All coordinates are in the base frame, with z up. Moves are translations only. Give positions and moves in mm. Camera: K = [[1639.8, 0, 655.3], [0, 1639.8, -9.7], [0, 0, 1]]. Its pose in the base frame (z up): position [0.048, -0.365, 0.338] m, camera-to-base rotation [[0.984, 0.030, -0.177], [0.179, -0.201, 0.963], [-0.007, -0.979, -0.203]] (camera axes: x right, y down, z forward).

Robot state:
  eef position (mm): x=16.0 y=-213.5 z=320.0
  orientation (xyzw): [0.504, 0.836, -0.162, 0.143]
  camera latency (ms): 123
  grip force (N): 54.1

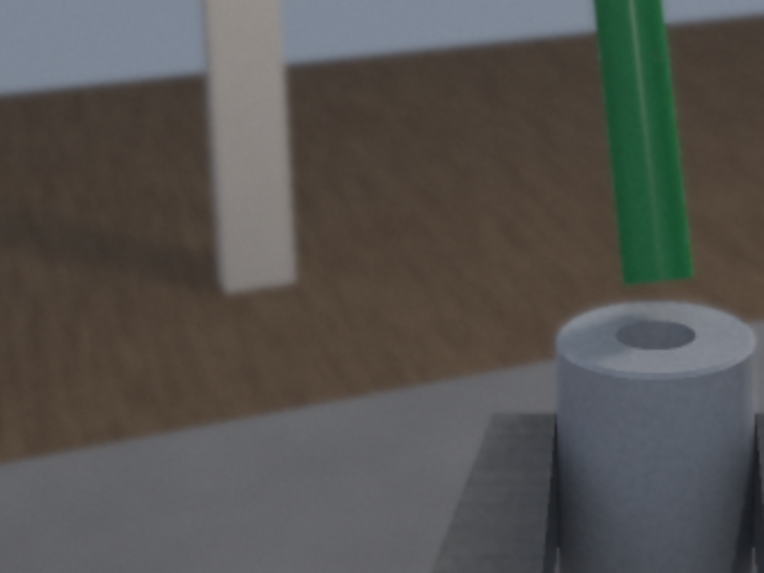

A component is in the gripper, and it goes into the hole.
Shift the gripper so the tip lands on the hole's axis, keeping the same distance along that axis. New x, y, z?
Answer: x=16.6 y=-218.2 z=320.2
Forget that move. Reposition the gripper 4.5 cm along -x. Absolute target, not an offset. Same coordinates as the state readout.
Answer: x=-29.0 y=-213.5 z=320.0
